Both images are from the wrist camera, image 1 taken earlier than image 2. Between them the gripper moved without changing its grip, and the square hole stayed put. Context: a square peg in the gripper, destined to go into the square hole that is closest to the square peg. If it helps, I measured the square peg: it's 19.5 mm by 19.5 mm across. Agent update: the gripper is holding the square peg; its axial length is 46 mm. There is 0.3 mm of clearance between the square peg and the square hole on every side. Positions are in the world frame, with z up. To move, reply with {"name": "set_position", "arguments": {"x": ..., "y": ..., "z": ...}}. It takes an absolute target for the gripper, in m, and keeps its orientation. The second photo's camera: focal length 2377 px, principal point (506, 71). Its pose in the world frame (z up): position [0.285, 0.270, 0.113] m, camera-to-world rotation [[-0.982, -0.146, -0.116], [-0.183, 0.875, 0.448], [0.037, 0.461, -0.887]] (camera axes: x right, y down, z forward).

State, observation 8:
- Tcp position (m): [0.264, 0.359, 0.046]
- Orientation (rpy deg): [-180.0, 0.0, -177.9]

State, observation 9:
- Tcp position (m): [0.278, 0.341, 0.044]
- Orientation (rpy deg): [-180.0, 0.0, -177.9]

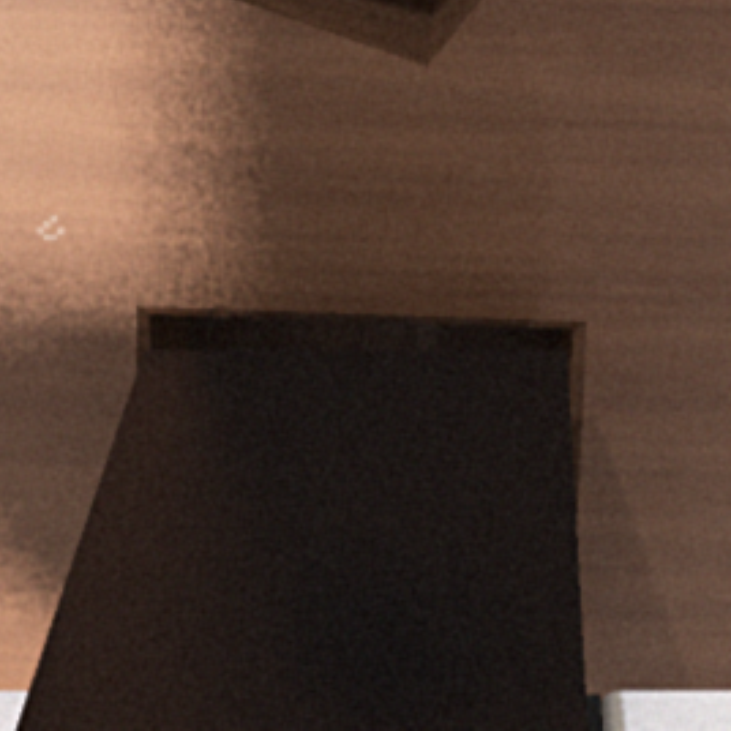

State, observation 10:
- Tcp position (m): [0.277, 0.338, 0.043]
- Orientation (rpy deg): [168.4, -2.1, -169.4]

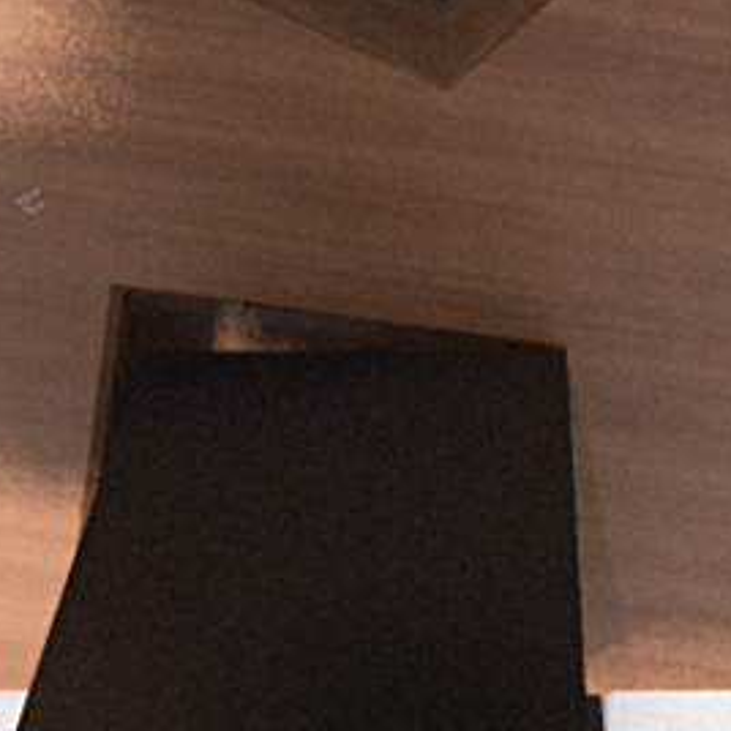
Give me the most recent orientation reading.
[168.4, -2.1, -169.4]
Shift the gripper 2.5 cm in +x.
{"name": "set_position", "arguments": {"x": 0.302, "y": 0.338, "z": 0.043}}
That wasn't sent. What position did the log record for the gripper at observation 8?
[0.264, 0.359, 0.046]
